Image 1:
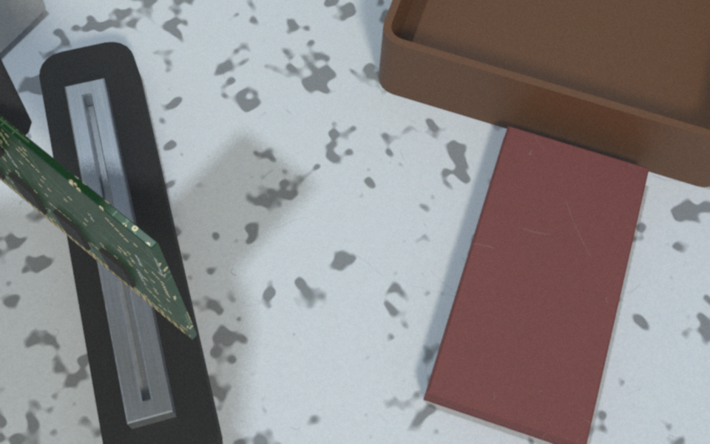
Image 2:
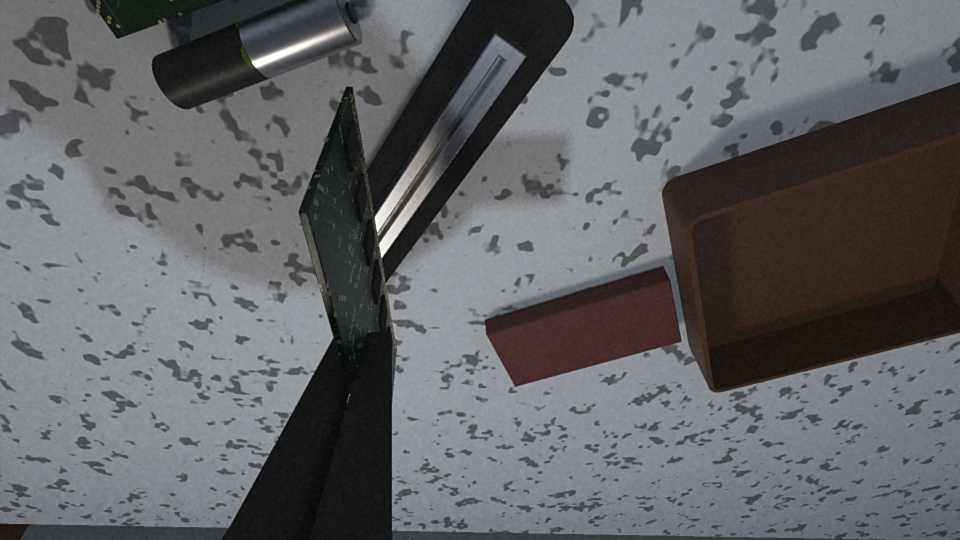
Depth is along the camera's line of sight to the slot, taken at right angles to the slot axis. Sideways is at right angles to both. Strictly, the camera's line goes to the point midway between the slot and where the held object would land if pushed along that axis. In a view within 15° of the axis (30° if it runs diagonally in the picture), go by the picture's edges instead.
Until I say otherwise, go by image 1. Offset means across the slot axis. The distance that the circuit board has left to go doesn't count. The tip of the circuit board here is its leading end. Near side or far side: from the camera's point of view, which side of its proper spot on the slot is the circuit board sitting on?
Near side

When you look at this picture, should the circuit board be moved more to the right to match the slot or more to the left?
right

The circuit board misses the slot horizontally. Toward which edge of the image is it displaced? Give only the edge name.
left

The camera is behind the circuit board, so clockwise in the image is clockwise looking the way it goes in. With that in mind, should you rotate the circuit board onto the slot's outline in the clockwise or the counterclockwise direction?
Rotate it in the clockwise direction.

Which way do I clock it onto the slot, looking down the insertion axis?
Clockwise
